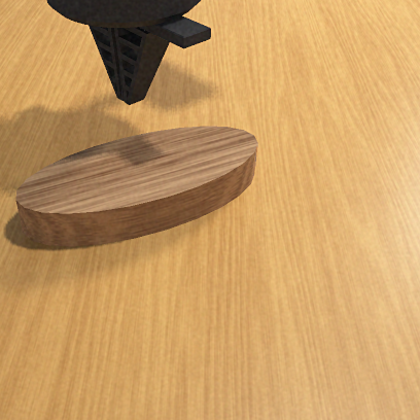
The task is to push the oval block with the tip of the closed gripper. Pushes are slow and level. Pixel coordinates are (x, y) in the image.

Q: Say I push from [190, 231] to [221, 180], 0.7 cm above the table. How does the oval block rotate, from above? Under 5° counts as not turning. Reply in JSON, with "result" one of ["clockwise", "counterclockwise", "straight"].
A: {"result": "counterclockwise"}

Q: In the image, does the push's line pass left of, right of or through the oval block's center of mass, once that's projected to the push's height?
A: Right of it

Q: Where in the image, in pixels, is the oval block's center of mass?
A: [143, 181]

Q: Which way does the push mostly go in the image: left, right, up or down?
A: up
